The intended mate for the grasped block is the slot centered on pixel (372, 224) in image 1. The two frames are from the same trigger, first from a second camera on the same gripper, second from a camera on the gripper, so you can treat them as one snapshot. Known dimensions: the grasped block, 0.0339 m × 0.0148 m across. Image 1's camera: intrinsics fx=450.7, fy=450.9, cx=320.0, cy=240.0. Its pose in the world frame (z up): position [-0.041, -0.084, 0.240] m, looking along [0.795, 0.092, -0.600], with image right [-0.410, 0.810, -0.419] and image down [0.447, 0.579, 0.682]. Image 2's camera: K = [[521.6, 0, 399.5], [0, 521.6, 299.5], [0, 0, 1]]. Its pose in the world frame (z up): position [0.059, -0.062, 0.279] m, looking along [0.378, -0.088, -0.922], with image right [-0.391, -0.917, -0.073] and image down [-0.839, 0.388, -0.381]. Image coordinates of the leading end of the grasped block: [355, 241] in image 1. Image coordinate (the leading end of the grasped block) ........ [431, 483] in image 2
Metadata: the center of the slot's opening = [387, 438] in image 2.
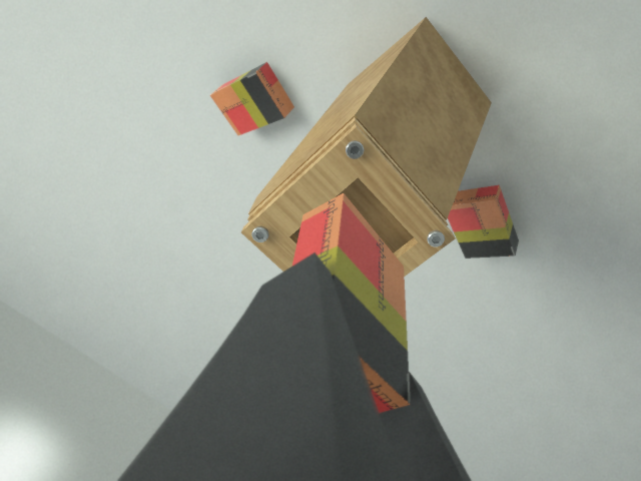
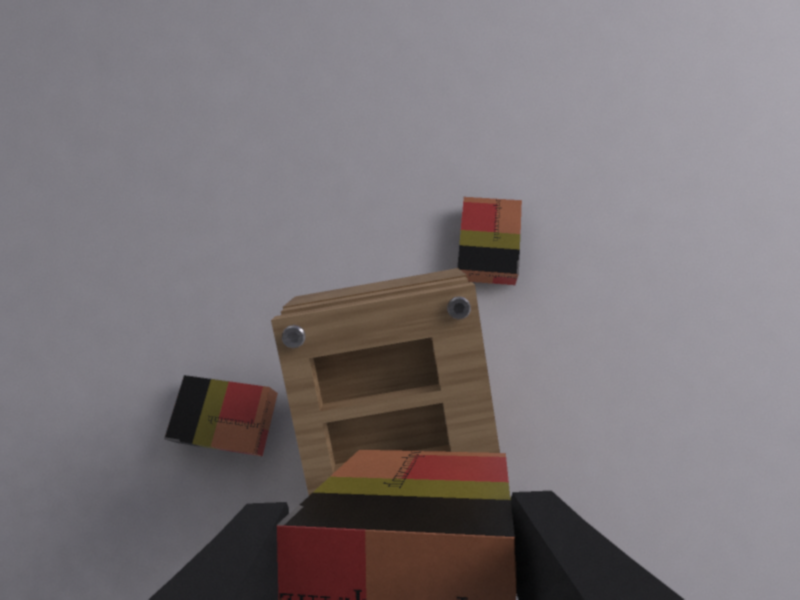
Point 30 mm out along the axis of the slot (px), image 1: [378, 261]
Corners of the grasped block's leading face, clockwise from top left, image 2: [359, 449], [505, 453], [507, 520], [360, 513]
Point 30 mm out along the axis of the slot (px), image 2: [387, 493]
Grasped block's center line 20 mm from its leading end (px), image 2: [419, 514]
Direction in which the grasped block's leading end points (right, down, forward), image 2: [0.18, 0.05, 0.98]
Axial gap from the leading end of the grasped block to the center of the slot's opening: 31 mm
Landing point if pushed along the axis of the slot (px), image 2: [423, 430]
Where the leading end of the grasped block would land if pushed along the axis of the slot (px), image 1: [352, 206]
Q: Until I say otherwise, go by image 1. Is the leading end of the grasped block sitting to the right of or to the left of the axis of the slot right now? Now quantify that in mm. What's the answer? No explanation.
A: 7 mm left
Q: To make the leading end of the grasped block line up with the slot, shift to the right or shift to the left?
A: Right
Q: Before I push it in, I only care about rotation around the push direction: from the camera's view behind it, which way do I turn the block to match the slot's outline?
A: Counterclockwise
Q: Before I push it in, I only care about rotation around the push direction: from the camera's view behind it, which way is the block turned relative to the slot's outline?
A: Clockwise
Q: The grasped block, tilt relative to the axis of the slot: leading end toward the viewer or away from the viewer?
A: Toward
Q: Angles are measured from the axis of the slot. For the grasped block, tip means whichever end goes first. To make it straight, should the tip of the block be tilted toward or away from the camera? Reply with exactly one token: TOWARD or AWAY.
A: AWAY
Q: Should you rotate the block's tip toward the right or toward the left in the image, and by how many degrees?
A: Toward the left, 6°
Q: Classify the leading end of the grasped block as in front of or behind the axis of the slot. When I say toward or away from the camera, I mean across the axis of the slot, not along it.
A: In front
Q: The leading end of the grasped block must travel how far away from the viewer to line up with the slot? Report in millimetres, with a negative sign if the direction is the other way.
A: +8
